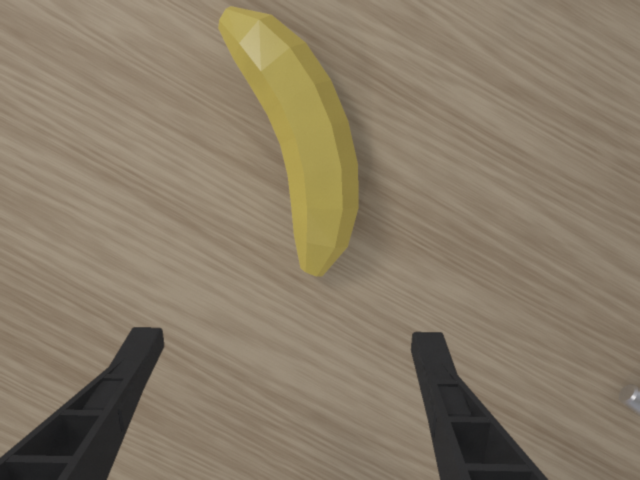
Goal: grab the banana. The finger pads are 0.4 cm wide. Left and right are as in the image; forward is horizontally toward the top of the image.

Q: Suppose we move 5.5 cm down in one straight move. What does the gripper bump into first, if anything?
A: Nothing

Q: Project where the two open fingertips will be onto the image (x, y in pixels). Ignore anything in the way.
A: (206, 291) and (388, 294)

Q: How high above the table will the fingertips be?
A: 1.2 cm

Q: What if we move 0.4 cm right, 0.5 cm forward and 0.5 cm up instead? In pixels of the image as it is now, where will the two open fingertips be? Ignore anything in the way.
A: (173, 327) and (430, 331)

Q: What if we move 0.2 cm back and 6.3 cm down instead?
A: (210, 291) and (386, 294)
